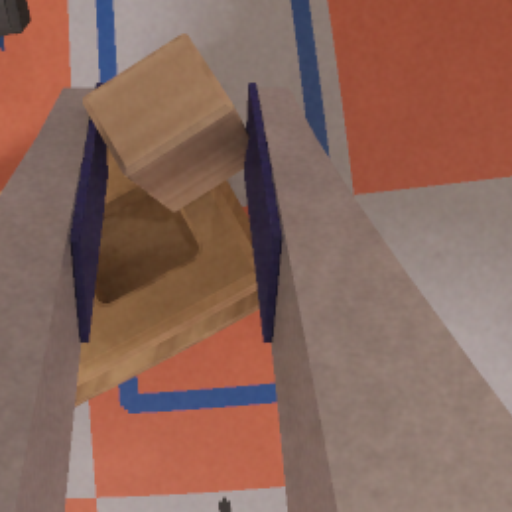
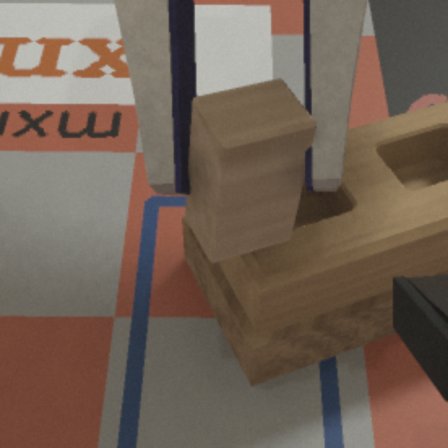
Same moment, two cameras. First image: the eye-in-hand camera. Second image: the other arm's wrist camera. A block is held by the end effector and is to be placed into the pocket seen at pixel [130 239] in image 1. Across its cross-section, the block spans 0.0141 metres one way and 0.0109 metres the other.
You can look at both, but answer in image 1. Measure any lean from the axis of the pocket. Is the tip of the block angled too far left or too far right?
Too far right

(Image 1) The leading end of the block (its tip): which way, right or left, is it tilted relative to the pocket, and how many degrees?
Right, 5°

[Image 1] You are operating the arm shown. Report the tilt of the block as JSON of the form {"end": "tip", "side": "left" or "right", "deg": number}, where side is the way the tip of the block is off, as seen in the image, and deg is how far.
{"end": "tip", "side": "right", "deg": 5}

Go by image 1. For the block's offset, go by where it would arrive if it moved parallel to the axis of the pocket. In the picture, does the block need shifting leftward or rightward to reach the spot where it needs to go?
It needs shifting leftward.

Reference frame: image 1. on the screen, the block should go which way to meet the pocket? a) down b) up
a

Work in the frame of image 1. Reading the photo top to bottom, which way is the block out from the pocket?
Toward the top

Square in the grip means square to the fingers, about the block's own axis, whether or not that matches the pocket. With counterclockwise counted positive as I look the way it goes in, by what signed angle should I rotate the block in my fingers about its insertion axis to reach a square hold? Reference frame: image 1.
-30°

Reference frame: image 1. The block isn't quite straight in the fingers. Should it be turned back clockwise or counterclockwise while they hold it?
It should be turned back clockwise, 30 degrees.

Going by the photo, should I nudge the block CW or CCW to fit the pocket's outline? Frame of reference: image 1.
Nudge it 2° CW.

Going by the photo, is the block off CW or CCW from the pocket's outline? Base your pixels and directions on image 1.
It's off 2° CCW.

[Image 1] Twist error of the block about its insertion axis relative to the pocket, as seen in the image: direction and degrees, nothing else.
counterclockwise 2°
